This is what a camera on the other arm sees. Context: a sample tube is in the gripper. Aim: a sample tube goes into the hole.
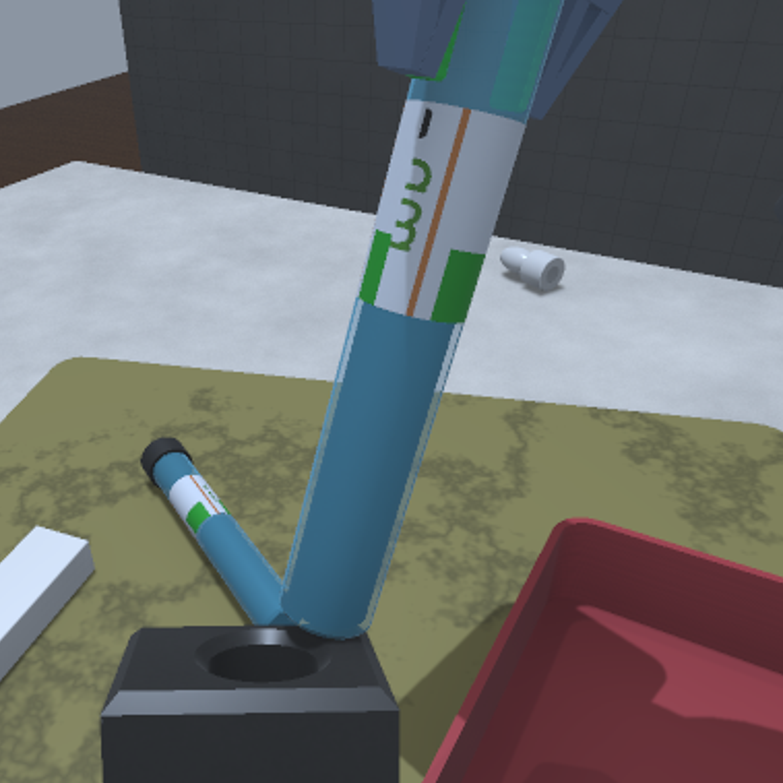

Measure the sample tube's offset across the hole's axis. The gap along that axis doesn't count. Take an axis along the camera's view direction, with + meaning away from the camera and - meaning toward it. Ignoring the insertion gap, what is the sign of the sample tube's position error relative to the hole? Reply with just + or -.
+
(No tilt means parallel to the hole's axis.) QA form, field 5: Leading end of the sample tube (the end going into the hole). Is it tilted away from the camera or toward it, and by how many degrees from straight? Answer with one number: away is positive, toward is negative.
13°
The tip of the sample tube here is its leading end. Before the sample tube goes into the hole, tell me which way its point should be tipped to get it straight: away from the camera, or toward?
Toward
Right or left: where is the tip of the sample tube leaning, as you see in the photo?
left
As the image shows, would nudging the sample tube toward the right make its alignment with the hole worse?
Yes
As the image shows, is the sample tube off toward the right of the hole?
Yes
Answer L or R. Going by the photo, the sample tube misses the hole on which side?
R
